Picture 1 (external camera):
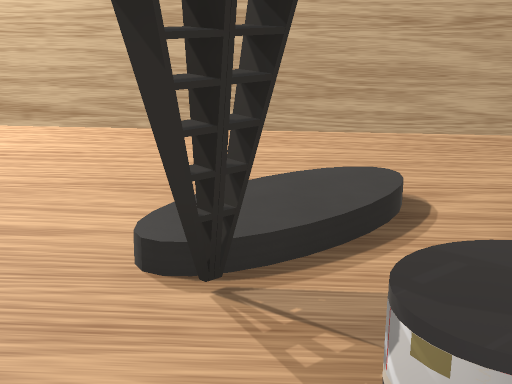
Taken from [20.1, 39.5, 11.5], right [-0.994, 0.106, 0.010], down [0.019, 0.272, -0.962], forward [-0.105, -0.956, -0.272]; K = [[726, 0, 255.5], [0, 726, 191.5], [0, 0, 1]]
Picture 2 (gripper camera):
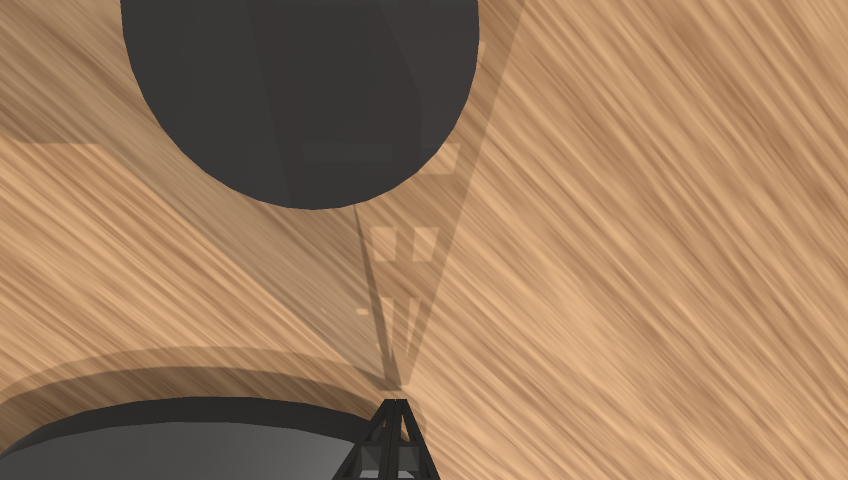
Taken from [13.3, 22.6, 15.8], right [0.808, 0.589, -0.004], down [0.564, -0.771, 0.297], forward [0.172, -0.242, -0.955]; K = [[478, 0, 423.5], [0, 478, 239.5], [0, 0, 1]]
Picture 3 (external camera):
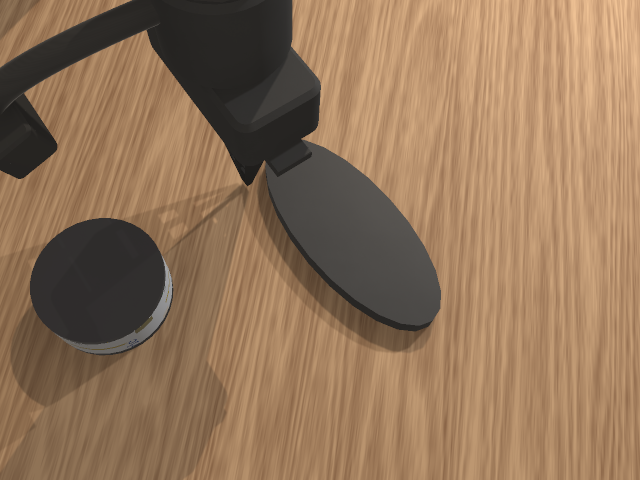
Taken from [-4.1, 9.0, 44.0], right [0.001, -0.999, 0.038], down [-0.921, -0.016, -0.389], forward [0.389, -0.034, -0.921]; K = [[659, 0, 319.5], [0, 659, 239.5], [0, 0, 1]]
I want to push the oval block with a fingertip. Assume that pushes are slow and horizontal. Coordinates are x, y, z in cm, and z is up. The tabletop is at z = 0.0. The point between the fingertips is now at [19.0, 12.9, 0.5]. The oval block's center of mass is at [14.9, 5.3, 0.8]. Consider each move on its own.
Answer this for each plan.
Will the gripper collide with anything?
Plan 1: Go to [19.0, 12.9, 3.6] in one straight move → No.
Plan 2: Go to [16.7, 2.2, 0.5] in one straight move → Yes.
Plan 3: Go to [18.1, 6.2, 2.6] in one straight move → Yes.
